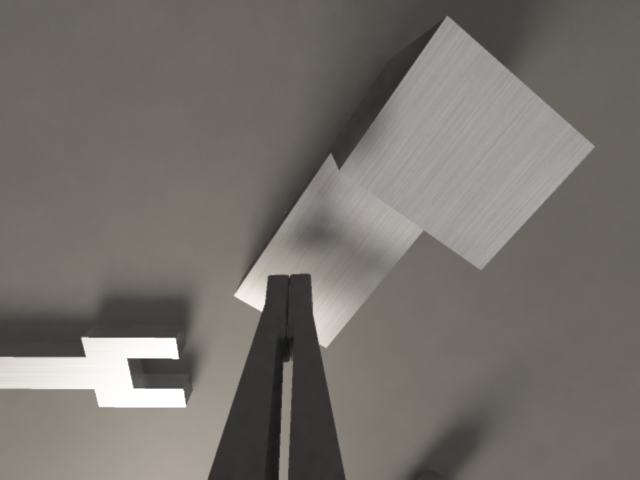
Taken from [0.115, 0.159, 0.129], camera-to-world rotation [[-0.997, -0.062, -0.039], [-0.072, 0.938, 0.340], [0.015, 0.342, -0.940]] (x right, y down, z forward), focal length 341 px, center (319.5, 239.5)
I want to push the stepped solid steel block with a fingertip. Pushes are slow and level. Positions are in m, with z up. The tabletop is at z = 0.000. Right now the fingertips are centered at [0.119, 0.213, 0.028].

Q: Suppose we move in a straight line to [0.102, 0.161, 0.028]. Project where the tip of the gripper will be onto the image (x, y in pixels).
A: [360, 127]

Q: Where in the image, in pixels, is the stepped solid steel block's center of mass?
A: [387, 189]

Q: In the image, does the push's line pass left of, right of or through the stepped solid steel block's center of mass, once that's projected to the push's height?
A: Left of it

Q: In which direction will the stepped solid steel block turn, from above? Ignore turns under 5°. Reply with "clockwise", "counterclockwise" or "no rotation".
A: clockwise

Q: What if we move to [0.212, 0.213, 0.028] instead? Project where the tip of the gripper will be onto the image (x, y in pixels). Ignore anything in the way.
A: [0, 272]
